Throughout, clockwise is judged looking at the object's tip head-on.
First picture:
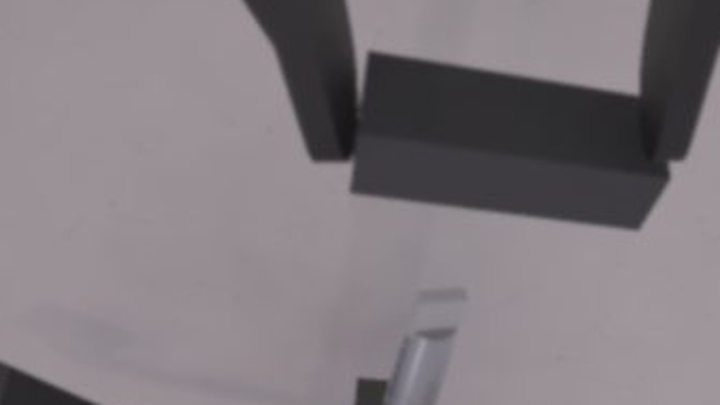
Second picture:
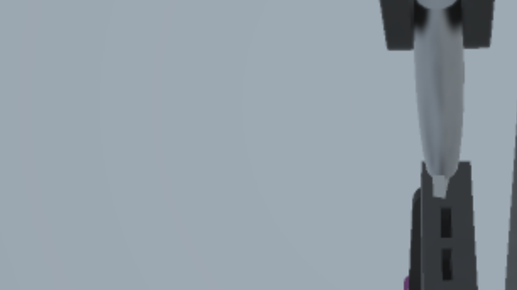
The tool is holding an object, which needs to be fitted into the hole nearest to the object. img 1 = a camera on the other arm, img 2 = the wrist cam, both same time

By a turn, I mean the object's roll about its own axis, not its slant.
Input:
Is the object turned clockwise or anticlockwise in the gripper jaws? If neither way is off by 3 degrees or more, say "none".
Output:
Anticlockwise
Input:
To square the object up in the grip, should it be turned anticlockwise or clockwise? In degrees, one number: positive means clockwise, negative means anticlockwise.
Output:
12
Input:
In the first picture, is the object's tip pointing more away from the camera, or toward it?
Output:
Toward
